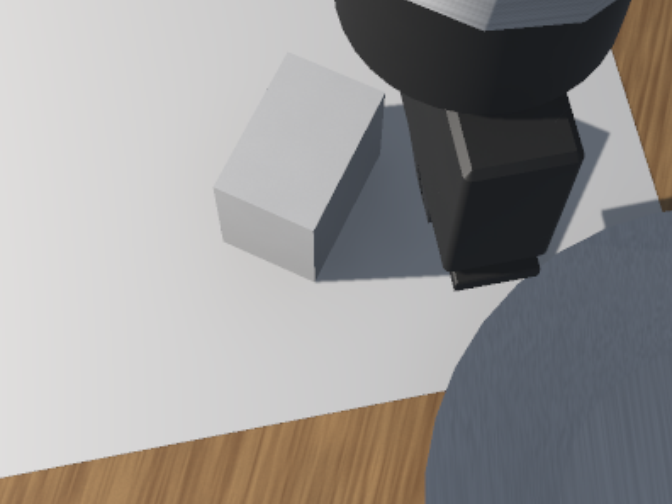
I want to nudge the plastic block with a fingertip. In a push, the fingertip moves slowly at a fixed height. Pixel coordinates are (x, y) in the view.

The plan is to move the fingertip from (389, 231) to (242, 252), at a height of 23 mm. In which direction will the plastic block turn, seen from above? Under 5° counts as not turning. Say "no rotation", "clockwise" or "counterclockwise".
clockwise
